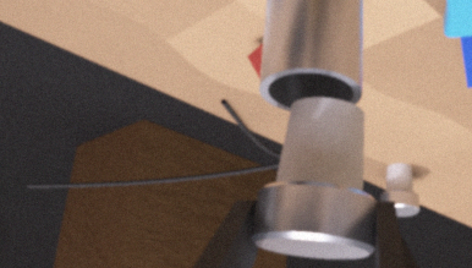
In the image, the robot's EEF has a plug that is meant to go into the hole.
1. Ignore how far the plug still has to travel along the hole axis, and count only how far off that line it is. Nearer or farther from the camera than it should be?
farther
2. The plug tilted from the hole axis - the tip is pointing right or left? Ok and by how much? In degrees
Right, 4 degrees
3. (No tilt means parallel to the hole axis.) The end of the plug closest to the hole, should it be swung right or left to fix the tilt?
It should be swung left.
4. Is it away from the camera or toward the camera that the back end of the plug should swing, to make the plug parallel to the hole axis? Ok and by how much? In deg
Toward, 4 degrees
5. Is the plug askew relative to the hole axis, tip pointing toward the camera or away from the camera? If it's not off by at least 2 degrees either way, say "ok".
Toward
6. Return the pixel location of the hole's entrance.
[311, 93]
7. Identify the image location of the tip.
[328, 111]
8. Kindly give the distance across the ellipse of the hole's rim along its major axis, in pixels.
86 px
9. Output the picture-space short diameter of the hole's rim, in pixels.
38 px
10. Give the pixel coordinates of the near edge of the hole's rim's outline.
[311, 72]
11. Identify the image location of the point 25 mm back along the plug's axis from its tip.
[315, 226]
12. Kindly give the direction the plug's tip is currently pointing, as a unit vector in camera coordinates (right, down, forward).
[0.08, -0.94, 0.32]
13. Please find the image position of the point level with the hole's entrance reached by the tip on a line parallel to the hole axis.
[328, 100]
